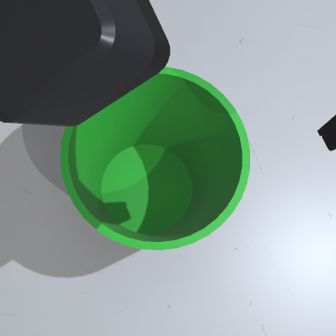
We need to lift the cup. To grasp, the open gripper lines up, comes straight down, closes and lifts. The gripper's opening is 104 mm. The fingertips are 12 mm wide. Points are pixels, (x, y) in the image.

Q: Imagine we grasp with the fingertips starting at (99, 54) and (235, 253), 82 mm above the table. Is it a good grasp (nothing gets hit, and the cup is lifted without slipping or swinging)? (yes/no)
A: no
